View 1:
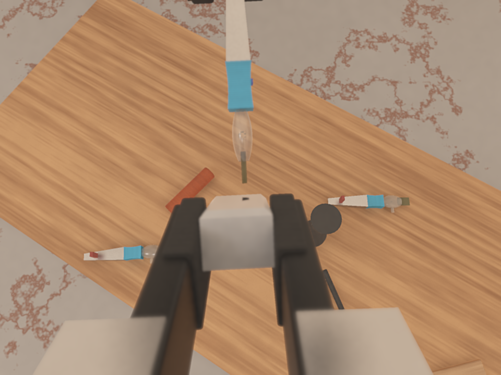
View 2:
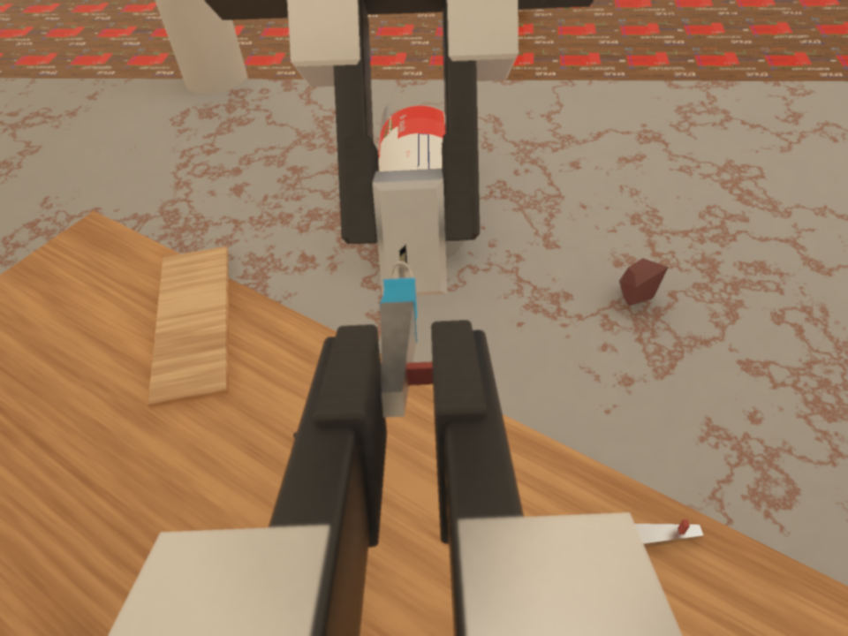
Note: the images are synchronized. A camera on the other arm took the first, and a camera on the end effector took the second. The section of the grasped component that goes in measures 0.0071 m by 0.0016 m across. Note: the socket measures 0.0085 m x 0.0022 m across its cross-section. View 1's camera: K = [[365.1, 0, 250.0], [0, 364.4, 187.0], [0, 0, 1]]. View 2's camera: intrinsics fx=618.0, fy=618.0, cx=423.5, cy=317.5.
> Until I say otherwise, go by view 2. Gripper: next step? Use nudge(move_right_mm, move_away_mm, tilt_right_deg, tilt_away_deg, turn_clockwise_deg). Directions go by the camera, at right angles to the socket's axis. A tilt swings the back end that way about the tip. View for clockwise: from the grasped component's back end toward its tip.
nudge(0.0, 0.0, 0, 0, 0)
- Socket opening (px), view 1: [245, 198]
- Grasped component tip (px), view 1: [244, 182]
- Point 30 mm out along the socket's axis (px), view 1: [240, 103]
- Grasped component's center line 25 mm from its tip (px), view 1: [240, 103]
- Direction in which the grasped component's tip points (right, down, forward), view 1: [0.05, 0.99, 0.10]
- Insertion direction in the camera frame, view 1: [0.05, 0.99, 0.10]
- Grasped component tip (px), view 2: [402, 264]
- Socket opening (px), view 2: [403, 258]
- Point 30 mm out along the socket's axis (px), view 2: [400, 301]
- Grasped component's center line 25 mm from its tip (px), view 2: [400, 301]
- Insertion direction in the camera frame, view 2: [-0.01, -0.43, 0.90]
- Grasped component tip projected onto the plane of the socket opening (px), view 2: [403, 258]
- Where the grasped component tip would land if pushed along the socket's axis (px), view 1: [245, 198]
